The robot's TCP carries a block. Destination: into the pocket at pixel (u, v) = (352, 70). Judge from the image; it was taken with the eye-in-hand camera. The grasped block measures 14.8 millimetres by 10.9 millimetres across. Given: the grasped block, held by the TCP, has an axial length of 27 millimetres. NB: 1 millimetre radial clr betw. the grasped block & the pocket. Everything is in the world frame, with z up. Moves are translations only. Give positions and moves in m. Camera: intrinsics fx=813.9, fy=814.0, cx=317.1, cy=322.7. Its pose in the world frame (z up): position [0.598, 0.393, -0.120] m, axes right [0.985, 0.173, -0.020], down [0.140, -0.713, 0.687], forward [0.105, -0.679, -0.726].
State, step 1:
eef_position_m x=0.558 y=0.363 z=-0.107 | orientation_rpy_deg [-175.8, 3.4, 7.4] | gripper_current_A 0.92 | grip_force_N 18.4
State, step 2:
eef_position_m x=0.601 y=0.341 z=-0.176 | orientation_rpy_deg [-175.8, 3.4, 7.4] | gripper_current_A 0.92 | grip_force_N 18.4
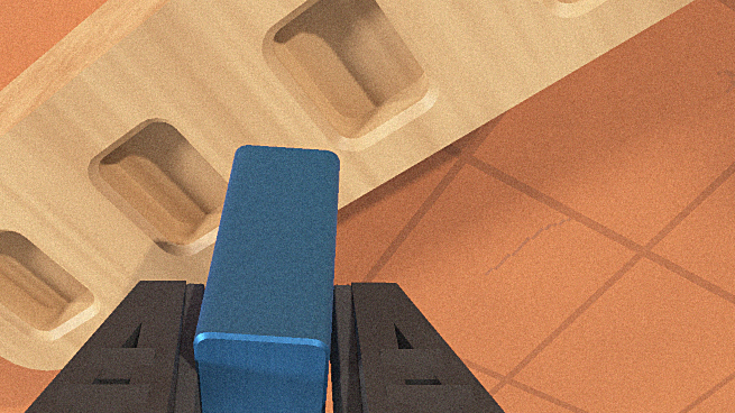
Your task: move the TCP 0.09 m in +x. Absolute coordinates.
x=0.691 y=0.341 z=-0.176
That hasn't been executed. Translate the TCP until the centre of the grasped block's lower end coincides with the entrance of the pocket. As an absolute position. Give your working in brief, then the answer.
Now at x=0.601 y=0.341 z=-0.176
Move by x=0.006 y=0.009 z=-0.016
x: 0.601 + 0.006 = 0.607
y: 0.341 + 0.009 = 0.350
z: -0.176 - 0.016 = -0.192
Answer: x=0.607 y=0.350 z=-0.192
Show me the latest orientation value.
[-175.8, 3.4, 7.4]
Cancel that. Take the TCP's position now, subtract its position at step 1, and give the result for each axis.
x=0.043 y=-0.022 z=-0.069
